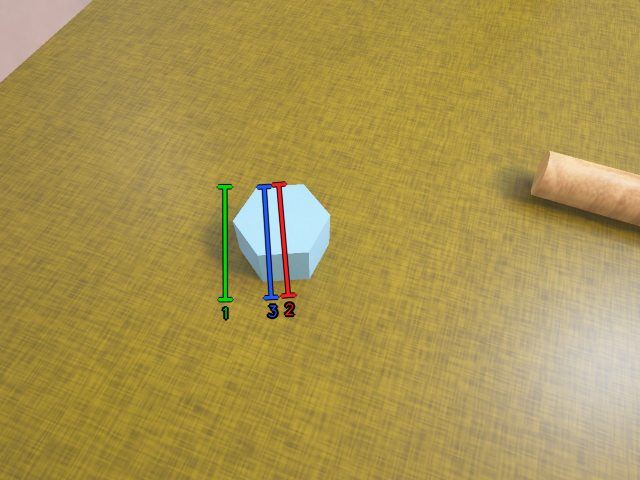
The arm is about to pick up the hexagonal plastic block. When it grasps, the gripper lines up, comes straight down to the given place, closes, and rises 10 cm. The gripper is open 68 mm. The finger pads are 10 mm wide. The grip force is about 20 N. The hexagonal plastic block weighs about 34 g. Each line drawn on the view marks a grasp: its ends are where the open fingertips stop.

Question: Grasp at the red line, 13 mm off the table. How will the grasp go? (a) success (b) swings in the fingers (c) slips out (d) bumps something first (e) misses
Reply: a
